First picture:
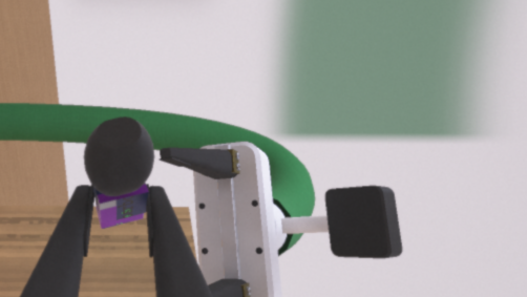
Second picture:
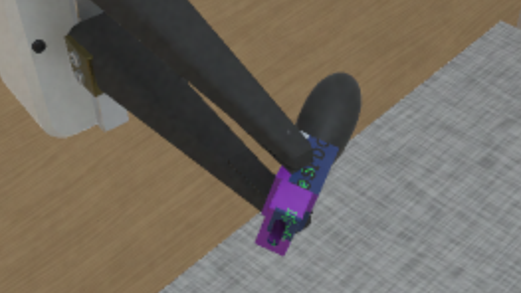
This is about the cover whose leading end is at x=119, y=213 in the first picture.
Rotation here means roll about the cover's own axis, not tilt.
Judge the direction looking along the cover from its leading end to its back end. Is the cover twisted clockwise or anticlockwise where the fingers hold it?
clockwise
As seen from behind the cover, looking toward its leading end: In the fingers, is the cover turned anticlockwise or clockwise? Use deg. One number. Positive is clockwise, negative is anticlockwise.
-16
